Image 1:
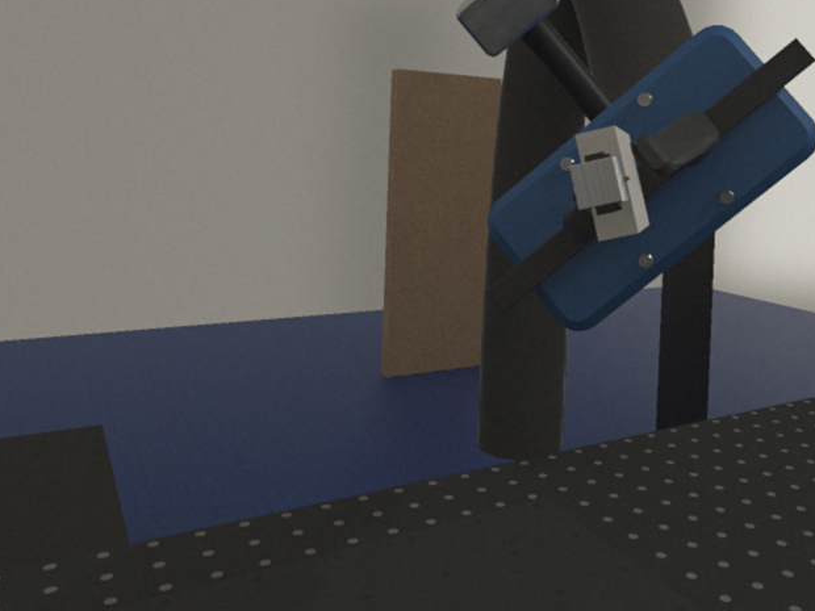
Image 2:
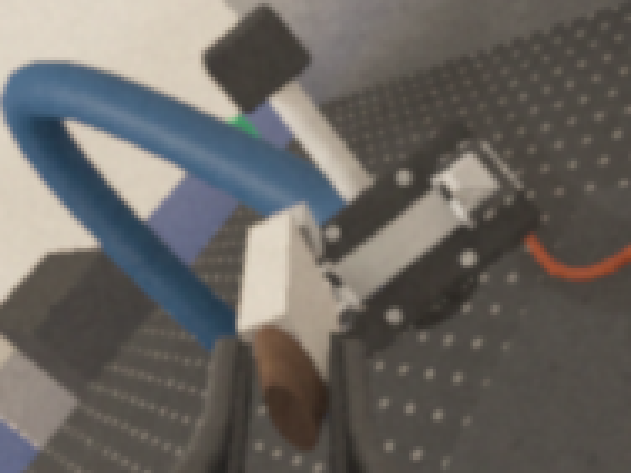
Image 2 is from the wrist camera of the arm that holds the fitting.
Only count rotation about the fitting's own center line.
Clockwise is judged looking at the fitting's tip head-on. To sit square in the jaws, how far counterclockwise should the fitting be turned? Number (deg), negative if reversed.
+27
